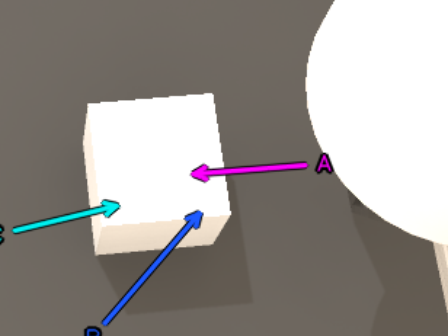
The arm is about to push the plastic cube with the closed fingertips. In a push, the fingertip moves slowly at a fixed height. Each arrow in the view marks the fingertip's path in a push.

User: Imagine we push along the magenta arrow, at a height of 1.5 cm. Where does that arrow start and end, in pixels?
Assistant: From [305, 165] to [194, 173]

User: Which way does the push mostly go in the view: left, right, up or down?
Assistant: left

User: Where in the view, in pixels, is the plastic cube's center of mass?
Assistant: [152, 176]

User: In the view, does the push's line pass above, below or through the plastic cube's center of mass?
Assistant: Through it

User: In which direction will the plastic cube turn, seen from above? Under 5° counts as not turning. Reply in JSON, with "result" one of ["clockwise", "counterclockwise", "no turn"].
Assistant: {"result": "no turn"}
